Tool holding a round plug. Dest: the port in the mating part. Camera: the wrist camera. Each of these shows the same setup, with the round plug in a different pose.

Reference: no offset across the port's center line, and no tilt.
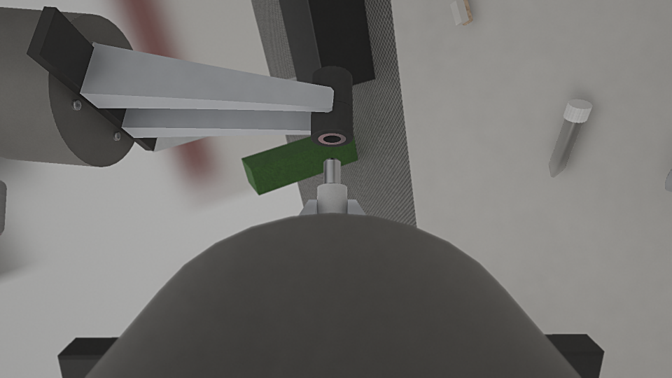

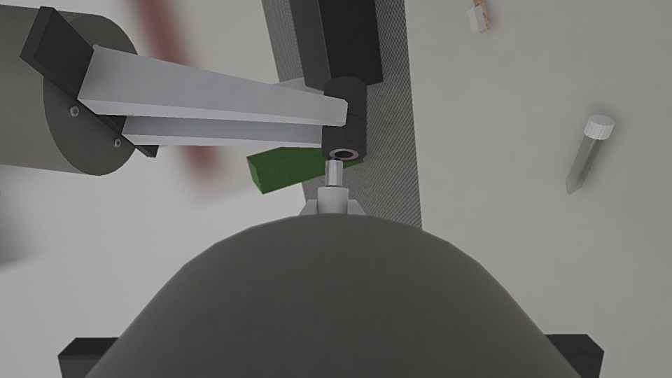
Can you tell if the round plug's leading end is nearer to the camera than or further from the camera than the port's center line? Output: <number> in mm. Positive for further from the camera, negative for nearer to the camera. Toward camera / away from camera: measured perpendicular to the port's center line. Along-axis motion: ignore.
4.5

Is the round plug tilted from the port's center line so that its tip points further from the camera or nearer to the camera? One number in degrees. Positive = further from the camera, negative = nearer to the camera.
-11

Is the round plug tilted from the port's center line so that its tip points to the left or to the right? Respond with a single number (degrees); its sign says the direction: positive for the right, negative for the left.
1

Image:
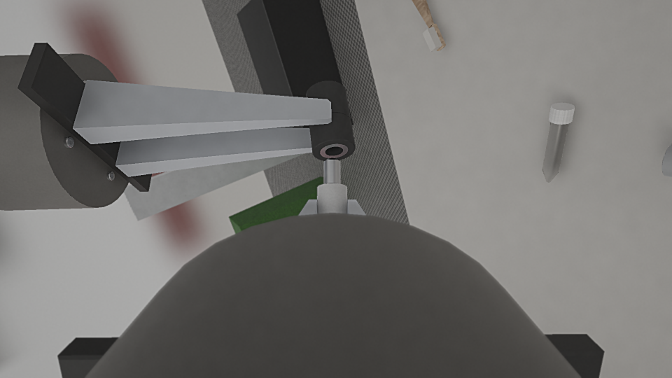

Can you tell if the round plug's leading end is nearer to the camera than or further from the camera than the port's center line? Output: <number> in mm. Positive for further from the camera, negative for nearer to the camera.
1.5

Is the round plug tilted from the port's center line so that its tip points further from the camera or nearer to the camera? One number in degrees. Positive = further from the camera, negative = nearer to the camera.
-7

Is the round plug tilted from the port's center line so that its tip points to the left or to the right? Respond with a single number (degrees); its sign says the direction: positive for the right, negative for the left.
7

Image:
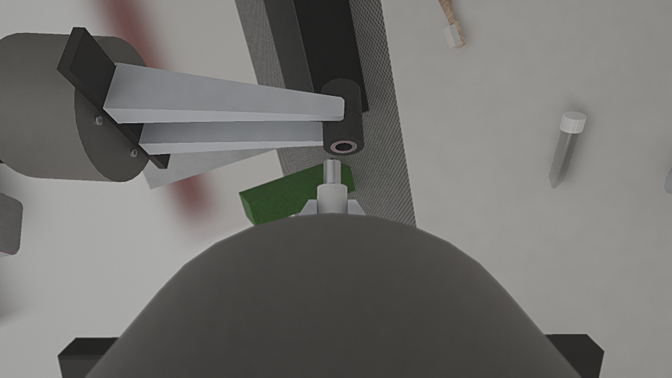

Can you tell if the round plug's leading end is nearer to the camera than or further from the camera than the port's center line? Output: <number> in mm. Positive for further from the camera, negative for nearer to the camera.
-7.0

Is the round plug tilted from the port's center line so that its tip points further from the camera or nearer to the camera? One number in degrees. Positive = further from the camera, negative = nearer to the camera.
-5

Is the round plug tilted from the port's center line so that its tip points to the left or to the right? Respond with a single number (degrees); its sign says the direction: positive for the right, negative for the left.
2
